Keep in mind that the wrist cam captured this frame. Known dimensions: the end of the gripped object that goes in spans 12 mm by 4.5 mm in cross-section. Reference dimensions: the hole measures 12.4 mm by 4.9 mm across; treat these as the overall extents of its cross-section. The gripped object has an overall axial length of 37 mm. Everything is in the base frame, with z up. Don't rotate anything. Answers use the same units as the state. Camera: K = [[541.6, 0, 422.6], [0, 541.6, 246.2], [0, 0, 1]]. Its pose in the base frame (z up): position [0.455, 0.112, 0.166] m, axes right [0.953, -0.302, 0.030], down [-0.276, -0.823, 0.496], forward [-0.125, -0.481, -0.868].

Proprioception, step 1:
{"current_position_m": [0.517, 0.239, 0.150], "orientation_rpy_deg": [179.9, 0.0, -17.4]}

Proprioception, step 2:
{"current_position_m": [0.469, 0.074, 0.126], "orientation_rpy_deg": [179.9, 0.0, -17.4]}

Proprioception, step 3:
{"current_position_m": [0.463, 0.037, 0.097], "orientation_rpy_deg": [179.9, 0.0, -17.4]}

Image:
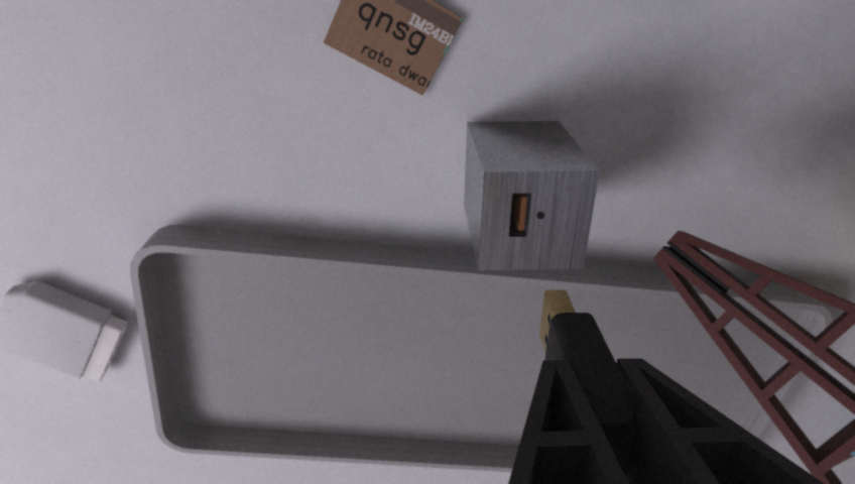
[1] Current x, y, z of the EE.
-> [0.463, 0.037, 0.097]

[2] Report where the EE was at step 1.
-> [0.517, 0.239, 0.150]

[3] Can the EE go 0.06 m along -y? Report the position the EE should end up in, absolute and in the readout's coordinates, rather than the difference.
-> [0.463, -0.023, 0.097]

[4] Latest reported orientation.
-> [179.9, 0.0, -17.4]
